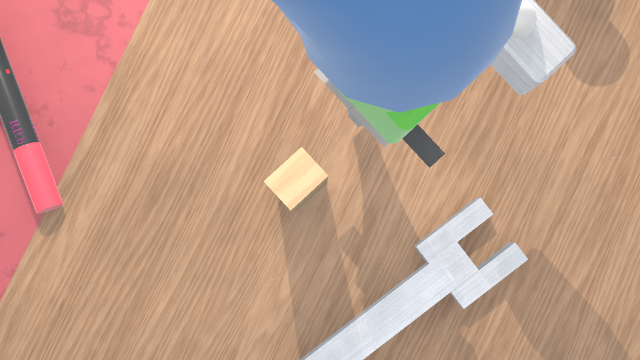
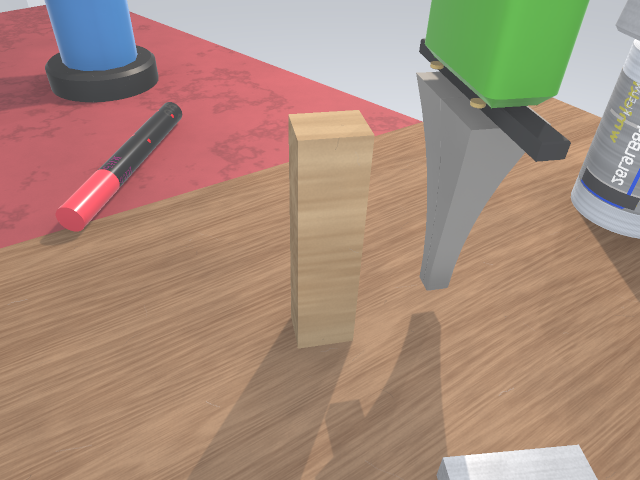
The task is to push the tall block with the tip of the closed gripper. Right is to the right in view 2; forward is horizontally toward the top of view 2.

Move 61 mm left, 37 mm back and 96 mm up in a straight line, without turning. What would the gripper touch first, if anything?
The tall block
